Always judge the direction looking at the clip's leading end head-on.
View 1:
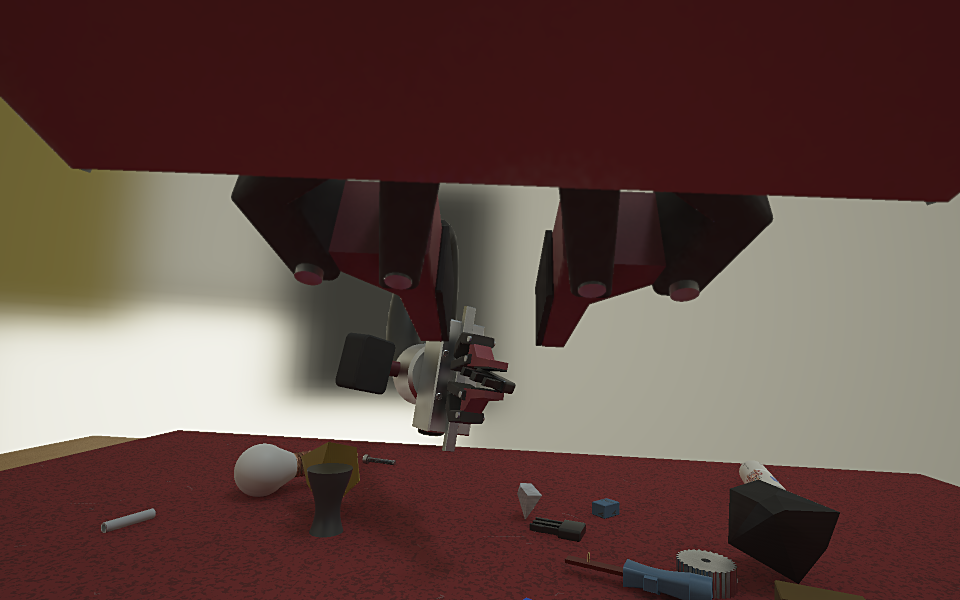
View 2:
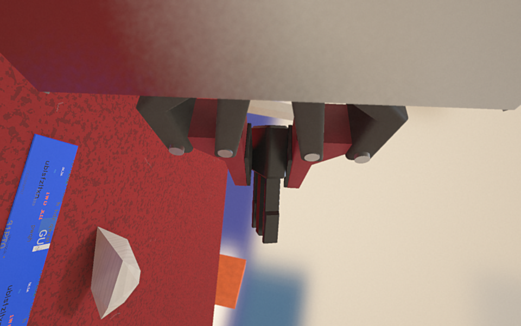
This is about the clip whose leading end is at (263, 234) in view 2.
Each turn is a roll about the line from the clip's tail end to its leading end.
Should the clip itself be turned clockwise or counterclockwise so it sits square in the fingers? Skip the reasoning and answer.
Counterclockwise
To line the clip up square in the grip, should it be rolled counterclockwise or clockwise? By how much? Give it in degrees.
17 degrees counterclockwise
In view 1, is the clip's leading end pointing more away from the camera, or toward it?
Toward
